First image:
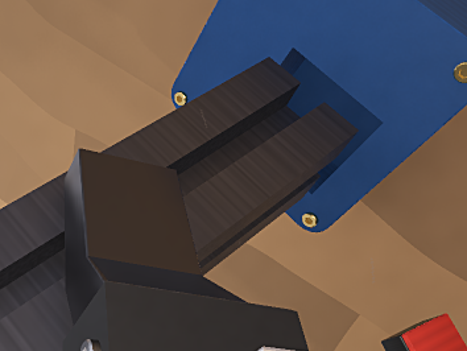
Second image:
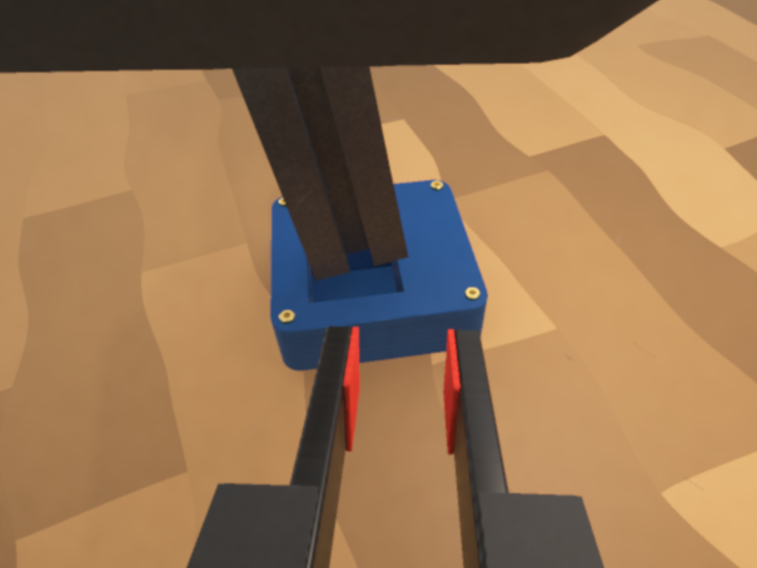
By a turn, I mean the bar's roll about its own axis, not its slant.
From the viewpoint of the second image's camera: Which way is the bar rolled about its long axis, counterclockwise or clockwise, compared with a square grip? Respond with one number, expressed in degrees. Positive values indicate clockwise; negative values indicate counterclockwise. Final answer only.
-2.3

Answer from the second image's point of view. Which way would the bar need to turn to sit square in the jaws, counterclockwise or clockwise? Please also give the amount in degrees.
2.3° clockwise

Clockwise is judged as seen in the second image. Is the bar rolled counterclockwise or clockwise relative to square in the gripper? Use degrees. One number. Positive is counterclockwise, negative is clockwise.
2.3

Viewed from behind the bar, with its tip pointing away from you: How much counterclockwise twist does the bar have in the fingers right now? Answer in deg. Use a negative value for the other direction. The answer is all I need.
2.3
